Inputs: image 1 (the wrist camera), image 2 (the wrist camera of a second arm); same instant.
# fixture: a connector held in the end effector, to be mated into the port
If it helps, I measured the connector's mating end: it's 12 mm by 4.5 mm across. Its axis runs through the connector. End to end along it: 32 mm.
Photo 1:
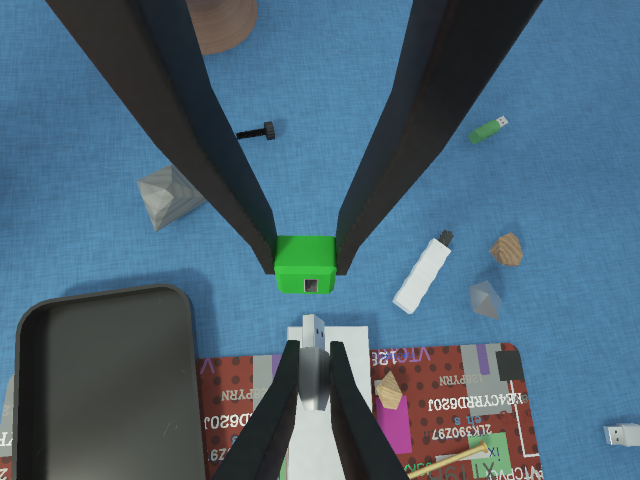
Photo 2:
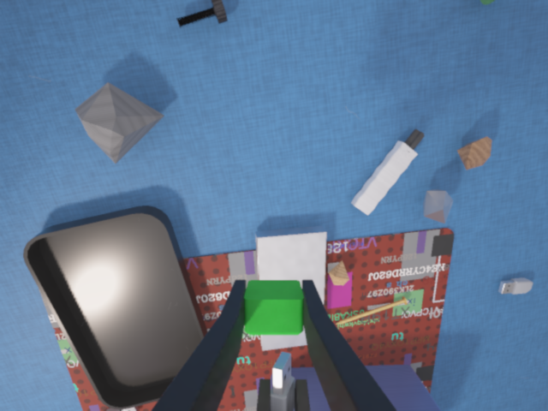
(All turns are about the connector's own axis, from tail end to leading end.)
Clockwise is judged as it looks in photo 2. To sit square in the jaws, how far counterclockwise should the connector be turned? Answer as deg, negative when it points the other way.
21
